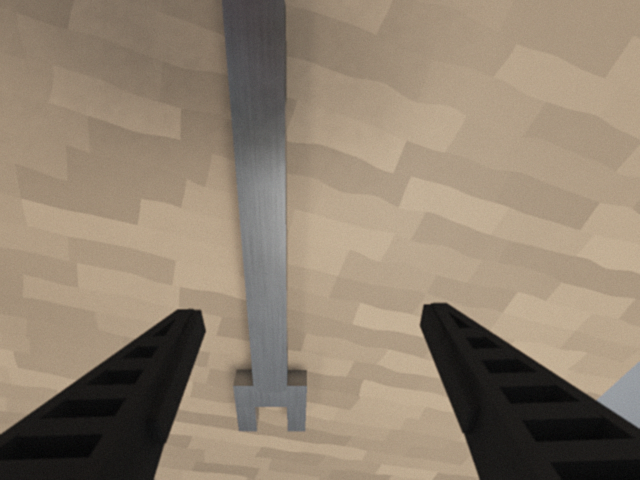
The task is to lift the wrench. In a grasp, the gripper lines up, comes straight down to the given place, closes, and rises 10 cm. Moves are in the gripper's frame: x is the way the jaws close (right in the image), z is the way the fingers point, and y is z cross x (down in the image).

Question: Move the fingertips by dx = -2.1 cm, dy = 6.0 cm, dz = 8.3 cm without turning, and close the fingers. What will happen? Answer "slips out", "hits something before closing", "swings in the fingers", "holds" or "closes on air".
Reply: holds

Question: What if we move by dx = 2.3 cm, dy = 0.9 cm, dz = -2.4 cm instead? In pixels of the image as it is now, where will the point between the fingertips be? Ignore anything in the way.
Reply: (415, 420)

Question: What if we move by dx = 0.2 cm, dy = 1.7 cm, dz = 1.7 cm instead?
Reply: (319, 320)

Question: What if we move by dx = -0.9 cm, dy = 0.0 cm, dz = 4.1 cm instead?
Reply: (286, 242)

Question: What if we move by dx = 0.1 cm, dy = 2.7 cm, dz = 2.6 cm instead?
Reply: (315, 324)

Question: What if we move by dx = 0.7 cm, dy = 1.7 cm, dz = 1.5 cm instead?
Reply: (333, 323)

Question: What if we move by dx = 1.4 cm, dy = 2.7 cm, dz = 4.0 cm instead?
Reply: (345, 298)

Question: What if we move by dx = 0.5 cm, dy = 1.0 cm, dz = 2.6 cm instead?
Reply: (327, 287)
